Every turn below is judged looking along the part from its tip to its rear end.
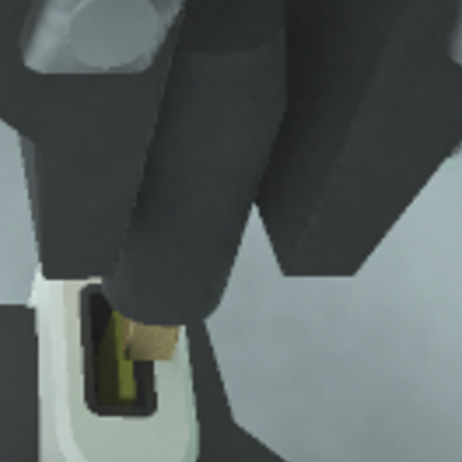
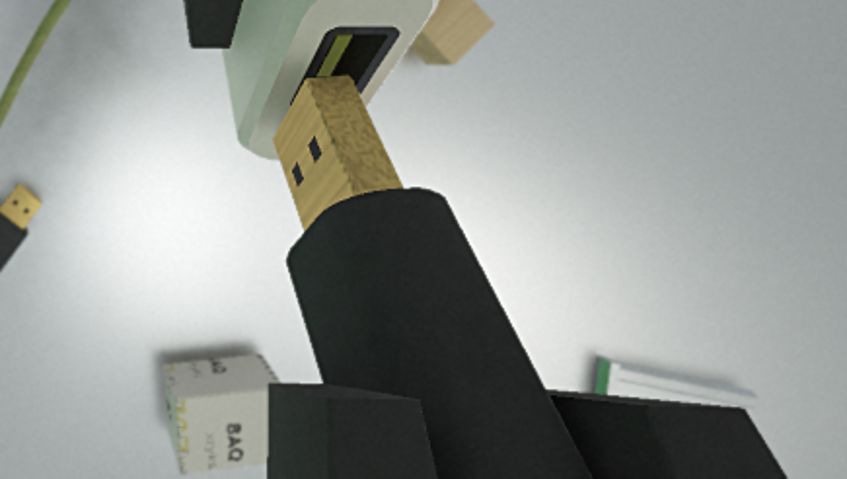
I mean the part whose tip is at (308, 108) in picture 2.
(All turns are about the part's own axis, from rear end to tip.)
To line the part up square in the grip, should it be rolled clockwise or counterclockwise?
Clockwise
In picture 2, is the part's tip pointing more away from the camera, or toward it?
Away
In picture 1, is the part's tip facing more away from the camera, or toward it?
Away
